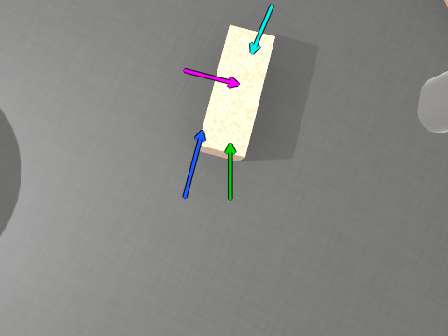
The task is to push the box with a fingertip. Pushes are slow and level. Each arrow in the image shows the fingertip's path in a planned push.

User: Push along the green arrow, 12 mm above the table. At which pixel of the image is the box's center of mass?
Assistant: [234, 96]

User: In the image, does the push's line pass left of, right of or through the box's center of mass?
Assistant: Through it

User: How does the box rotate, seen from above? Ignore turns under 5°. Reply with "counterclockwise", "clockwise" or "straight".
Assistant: straight
